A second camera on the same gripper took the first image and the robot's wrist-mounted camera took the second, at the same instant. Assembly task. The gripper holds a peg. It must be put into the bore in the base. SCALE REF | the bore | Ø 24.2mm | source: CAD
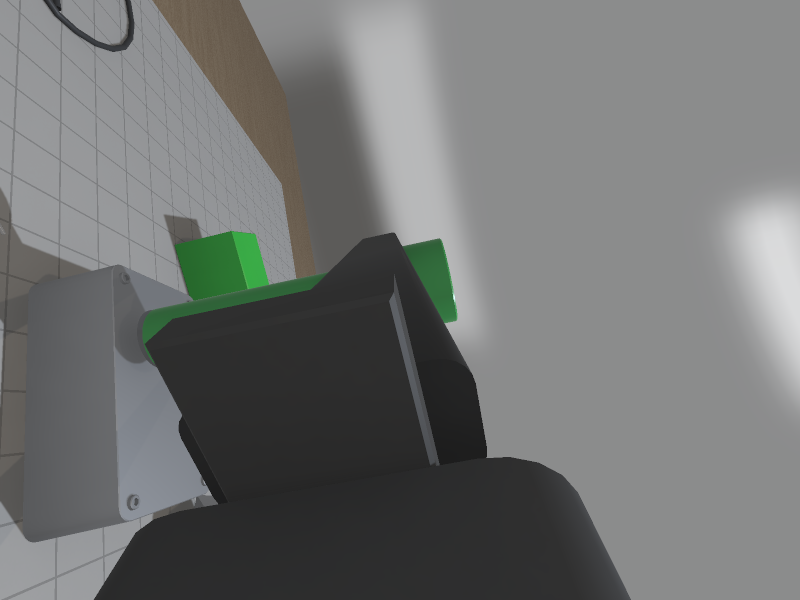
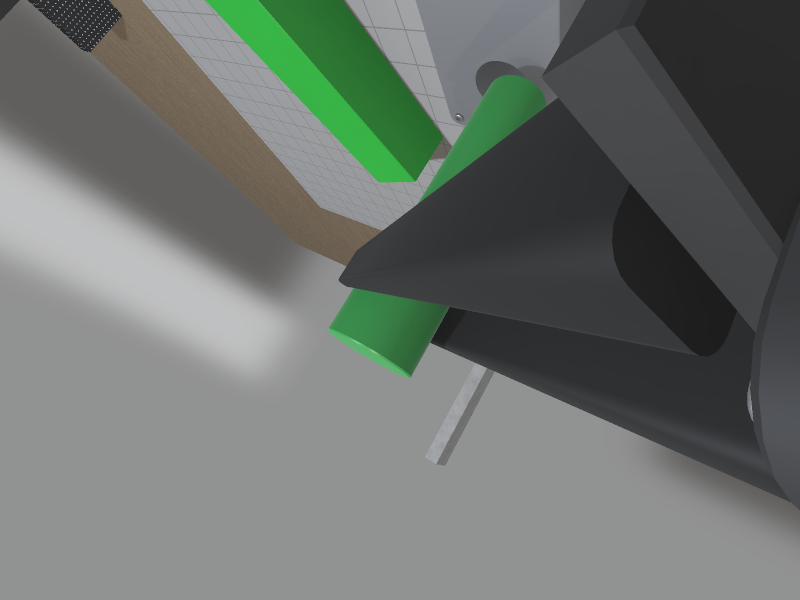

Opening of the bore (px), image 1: [157, 338]
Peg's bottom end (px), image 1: [164, 338]
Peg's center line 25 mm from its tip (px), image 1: [227, 325]
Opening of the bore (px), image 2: [502, 87]
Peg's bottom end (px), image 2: [516, 102]
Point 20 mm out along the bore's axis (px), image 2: [479, 125]
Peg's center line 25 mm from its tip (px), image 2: [486, 152]
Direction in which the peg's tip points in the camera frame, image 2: [0.49, -0.84, 0.23]
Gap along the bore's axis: 10.1 mm
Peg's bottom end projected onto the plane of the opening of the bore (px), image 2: [528, 82]
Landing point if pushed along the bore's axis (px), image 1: [138, 344]
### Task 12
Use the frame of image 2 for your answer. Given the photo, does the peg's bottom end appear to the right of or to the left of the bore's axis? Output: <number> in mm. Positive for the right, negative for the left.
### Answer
+7.5
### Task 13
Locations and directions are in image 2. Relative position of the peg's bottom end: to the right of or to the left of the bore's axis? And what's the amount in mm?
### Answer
7.5 mm right
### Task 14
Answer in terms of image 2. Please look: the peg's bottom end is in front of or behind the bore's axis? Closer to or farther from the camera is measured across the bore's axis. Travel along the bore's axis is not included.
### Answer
In front
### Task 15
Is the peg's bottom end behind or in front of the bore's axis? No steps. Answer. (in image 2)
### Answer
In front
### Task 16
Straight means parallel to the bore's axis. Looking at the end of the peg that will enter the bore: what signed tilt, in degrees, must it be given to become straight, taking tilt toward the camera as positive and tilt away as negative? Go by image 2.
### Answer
2.6°
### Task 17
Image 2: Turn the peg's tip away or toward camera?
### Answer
toward
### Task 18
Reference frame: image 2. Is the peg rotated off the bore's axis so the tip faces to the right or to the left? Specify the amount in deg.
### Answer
0.3° left
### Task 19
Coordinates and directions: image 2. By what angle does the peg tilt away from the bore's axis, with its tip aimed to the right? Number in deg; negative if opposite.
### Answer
-0.3
